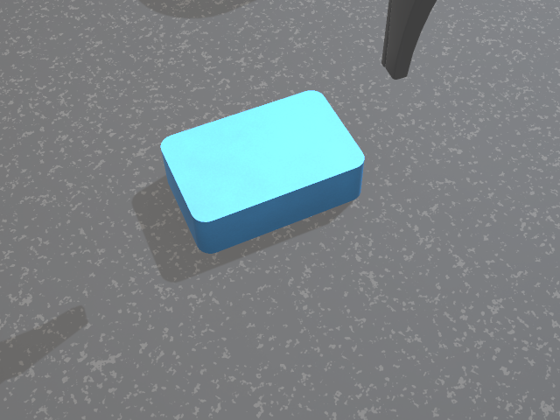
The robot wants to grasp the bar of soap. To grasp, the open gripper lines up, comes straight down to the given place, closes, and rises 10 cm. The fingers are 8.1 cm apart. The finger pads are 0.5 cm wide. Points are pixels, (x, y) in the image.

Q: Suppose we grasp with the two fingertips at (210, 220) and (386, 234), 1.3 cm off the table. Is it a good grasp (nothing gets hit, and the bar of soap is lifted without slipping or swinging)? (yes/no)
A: no
